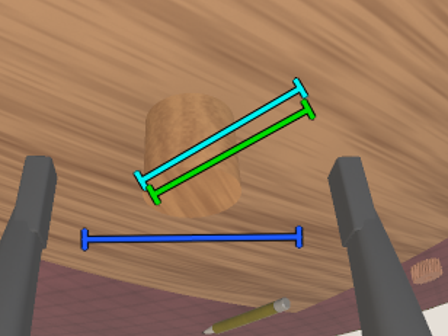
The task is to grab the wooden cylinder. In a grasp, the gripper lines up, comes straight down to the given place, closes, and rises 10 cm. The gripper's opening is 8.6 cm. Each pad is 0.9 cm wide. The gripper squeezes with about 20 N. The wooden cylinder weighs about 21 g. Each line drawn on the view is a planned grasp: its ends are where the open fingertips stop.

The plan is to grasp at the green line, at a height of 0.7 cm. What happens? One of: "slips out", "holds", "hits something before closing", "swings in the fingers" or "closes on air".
slips out
